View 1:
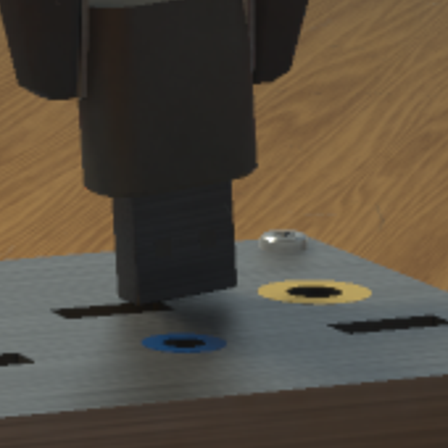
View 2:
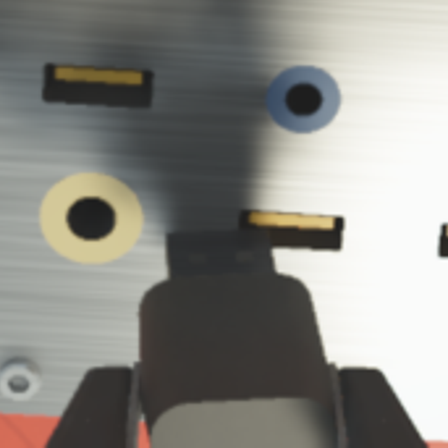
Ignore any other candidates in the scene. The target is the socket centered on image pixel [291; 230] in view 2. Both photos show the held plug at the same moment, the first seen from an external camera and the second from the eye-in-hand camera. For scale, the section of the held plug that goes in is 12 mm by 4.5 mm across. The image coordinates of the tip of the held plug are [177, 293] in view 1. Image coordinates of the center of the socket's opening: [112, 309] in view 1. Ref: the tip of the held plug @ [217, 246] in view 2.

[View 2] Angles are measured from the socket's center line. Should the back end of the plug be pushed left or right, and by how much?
Left, 5°
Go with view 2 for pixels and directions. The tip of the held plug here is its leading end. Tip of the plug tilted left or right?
Left
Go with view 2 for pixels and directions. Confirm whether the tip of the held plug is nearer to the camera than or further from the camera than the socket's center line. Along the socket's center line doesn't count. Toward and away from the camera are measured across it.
further
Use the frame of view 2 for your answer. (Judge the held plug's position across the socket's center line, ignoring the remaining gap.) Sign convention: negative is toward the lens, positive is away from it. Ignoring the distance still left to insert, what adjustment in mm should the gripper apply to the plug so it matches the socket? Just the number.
-1.3
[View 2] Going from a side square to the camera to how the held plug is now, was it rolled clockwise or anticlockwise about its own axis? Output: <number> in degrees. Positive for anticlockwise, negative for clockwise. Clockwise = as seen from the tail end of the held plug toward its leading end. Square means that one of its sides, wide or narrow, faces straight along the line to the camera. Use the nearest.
-7
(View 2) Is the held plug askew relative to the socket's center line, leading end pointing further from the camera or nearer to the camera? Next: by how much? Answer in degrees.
0 degrees
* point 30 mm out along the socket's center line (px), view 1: [115, 21]
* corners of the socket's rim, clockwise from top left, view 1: [48, 309], [157, 300], [177, 309], [67, 319]
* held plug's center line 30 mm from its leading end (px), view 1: [160, 9]
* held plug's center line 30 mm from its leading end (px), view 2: [241, 427]
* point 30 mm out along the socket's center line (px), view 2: [307, 407]
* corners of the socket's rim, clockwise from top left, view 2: [239, 208], [346, 215], [342, 252], [236, 246]
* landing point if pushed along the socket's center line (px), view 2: [217, 243]
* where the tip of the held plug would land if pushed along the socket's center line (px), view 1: [177, 299]
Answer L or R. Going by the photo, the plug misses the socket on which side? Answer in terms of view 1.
R
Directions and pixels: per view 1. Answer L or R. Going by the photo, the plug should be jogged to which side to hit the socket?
L
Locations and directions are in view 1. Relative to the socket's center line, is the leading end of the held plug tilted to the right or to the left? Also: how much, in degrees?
right, 4 degrees
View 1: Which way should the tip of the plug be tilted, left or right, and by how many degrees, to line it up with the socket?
Left, 4 degrees
